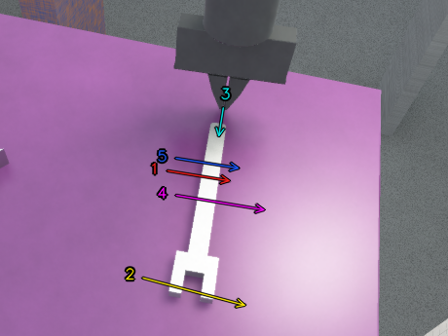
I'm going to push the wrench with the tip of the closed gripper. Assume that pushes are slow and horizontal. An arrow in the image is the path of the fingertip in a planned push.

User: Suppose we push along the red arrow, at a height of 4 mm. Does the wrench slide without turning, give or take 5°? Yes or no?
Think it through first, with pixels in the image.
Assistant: The push goes from [167, 170] to [228, 180].
In the image, it goes mostly right.
The center of mass is at [205, 208].
The push's line passes above the center of mass.
Pushing right, above the center of mass, turns it clockwise.
Answer: No
